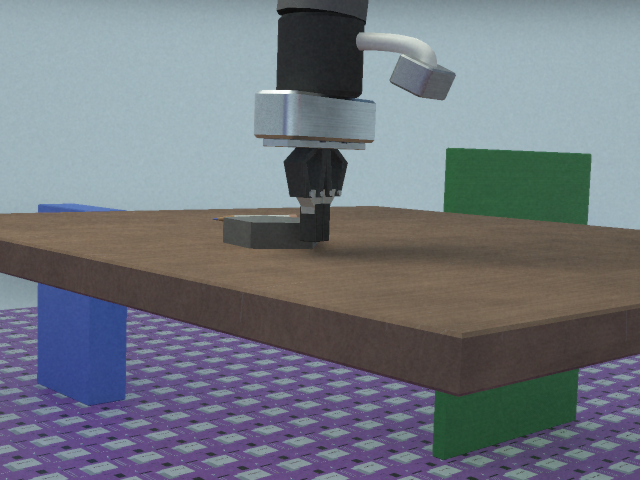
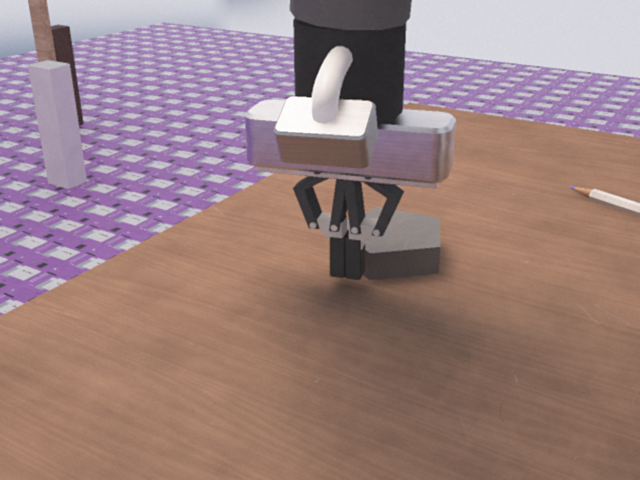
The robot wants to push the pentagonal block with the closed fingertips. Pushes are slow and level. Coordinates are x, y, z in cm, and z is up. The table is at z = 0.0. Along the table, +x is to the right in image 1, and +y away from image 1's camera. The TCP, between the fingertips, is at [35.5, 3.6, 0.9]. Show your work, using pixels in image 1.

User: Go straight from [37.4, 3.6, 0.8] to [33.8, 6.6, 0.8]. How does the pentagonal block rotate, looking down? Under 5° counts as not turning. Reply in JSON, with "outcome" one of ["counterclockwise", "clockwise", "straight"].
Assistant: Center of mass: [273, 231]
Path: [337, 242] to [294, 237]
The line of the push goes through the center of mass.
That leaves almost no lever to turn it.
Answer: {"outcome": "straight"}
